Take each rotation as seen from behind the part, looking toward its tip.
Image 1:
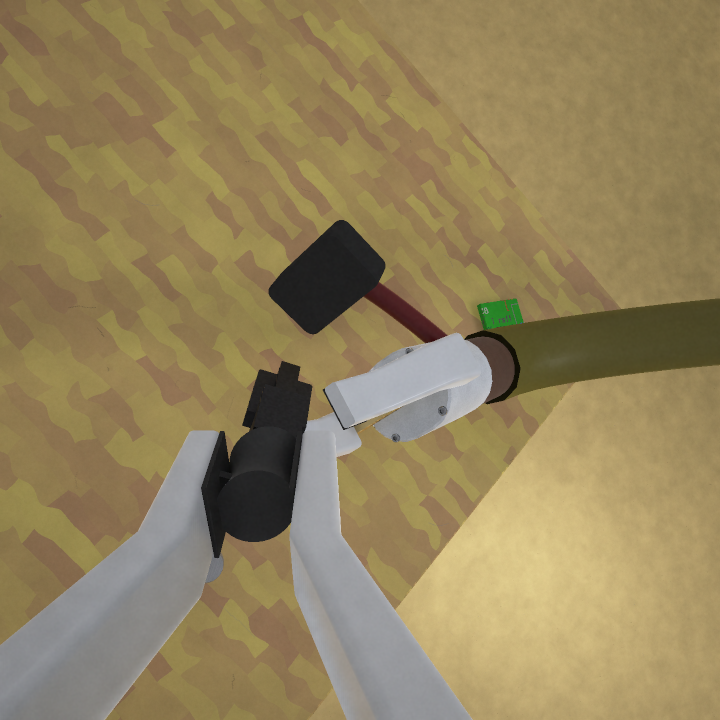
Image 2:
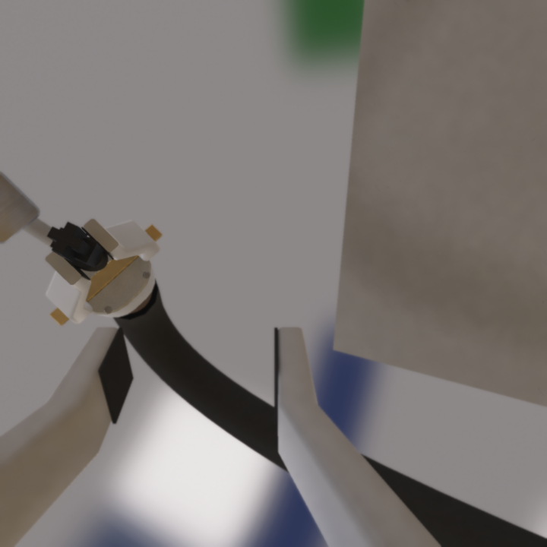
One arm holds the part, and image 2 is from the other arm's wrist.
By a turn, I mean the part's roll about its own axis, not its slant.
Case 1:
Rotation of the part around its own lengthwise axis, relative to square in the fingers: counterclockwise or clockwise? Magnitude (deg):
20° clockwise
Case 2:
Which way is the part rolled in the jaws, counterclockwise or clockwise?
clockwise
